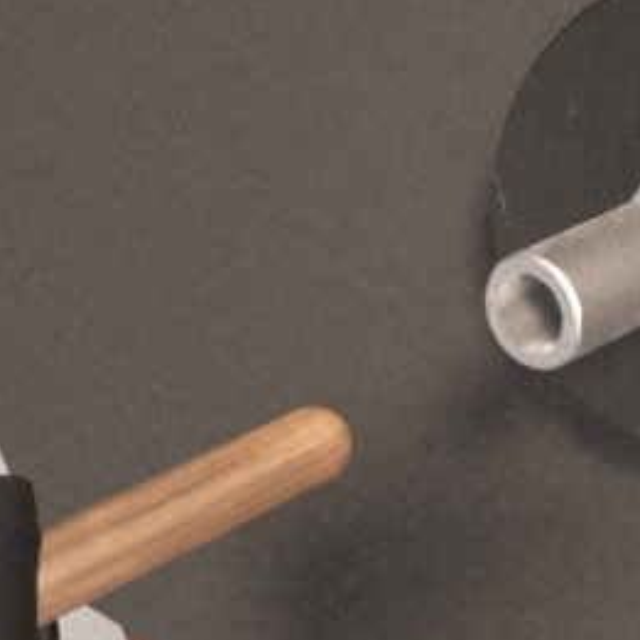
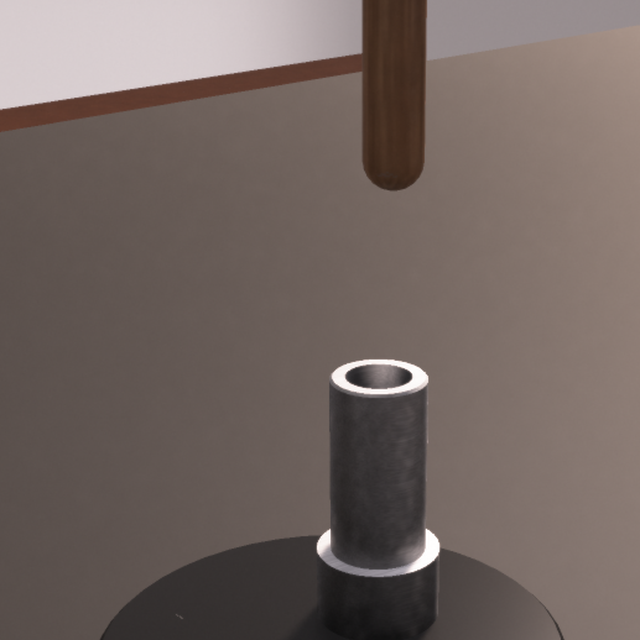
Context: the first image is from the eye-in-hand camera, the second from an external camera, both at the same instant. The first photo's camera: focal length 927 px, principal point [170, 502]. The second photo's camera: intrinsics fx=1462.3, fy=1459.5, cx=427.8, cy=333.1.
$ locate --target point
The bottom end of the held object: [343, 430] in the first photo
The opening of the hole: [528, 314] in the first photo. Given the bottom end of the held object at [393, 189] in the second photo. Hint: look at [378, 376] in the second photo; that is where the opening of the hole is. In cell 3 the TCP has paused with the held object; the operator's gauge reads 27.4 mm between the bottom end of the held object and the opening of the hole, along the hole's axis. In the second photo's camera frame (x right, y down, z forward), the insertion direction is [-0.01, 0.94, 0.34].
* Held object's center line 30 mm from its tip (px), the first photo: [93, 552]
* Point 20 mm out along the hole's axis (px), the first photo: [392, 379]
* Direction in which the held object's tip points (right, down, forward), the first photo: [0.85, -0.41, 0.32]
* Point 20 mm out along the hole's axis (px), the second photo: [379, 238]
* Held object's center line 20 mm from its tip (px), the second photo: [394, 36]
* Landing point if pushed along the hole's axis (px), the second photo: [391, 382]
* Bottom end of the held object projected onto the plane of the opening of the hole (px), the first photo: [533, 338]
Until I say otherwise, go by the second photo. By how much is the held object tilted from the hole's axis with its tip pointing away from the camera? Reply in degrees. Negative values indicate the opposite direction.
0
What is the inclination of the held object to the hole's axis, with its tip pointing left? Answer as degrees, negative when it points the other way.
0
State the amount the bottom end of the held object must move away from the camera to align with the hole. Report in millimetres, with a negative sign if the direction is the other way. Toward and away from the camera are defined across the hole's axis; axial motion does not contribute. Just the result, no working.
+2.2
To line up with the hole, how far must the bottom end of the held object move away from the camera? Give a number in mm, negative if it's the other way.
+2.2
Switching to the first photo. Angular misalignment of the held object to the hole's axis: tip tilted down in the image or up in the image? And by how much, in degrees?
0°
